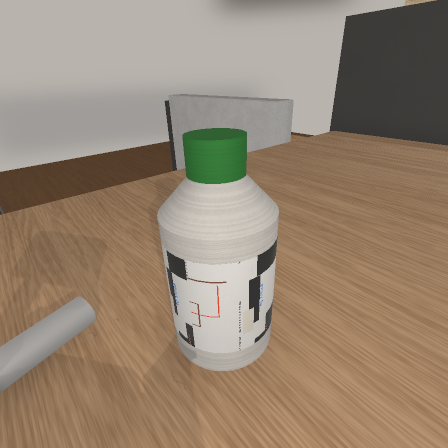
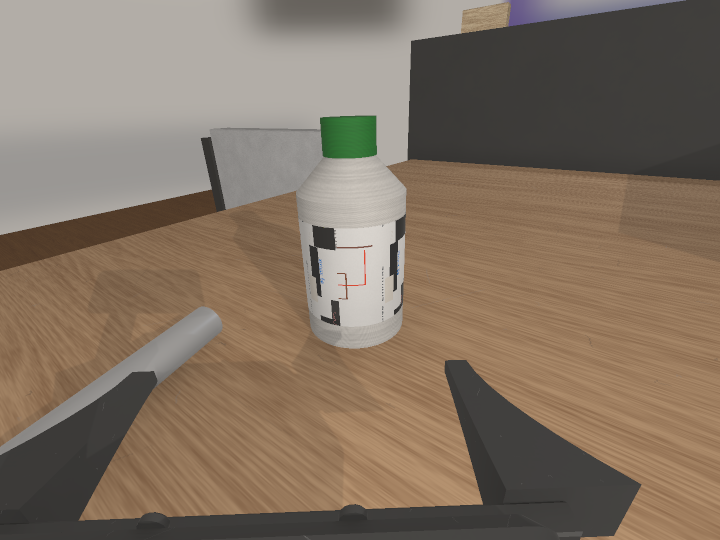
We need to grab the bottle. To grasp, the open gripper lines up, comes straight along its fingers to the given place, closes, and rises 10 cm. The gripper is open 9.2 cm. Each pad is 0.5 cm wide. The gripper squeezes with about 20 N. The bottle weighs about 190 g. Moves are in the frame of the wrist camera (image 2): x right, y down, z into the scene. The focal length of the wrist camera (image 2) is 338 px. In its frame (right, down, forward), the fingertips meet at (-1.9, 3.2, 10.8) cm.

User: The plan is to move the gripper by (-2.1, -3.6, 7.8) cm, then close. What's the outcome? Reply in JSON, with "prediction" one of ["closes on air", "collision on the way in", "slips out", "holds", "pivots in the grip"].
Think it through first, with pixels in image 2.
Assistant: Open fingertips: (203, 266) and (370, 260)
Their height above the table: 4.8 cm
Way in: a finger hits the bottle at (372, 267).
Answer: {"prediction": "collision on the way in"}

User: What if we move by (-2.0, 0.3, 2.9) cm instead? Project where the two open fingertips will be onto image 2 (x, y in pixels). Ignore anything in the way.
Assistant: (150, 359) and (378, 351)

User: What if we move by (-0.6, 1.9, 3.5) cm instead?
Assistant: (192, 394) and (410, 386)

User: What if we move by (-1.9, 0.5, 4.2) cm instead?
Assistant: (169, 358) and (377, 350)

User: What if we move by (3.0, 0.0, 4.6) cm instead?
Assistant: (284, 343) and (485, 336)
